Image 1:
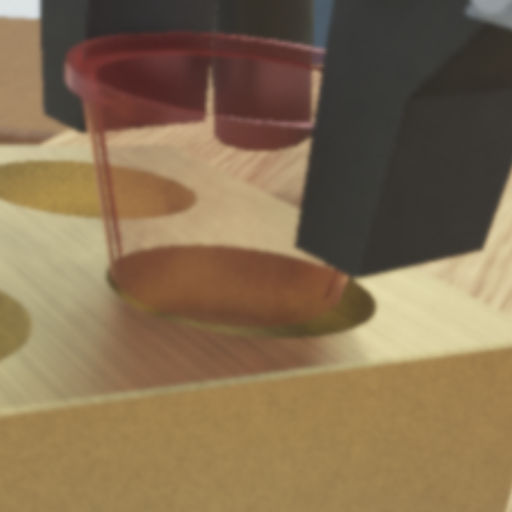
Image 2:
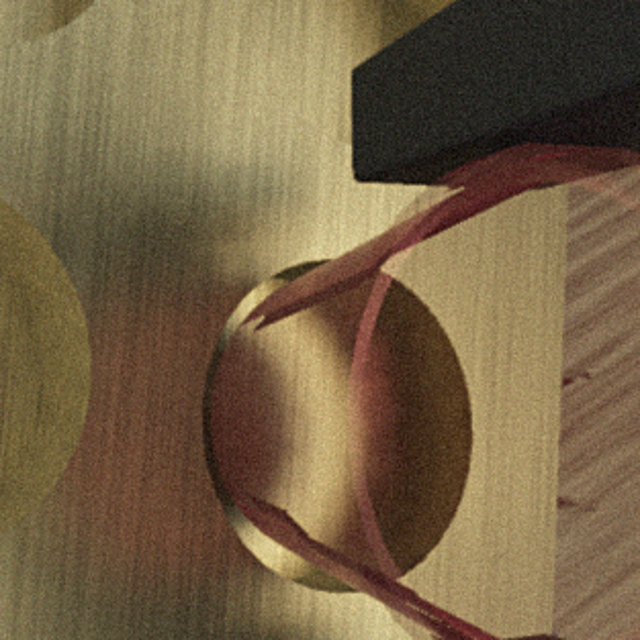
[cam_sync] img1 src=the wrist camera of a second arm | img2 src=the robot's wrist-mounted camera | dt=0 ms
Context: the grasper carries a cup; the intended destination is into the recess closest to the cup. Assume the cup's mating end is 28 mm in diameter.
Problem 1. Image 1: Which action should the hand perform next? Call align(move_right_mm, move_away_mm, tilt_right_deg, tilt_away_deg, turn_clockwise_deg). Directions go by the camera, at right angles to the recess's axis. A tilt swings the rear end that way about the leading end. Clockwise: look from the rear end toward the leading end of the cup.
align(2.0, 0.8, 0, 4, 0)
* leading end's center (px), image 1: (226, 277)
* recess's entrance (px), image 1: (242, 286)
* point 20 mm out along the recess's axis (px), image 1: (263, 117)
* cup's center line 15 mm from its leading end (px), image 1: (240, 153)
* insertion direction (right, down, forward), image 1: [-0.12, 0.87, 0.48]
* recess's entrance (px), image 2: (345, 424)
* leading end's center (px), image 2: (337, 416)
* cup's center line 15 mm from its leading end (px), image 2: (474, 417)
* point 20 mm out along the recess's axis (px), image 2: (549, 414)
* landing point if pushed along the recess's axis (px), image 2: (328, 417)
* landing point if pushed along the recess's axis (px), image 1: (225, 286)
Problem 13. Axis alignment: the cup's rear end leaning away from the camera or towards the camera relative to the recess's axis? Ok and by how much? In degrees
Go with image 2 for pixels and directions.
3 degrees towards
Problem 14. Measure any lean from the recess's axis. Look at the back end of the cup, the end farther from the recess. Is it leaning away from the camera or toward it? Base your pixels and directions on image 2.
Toward it
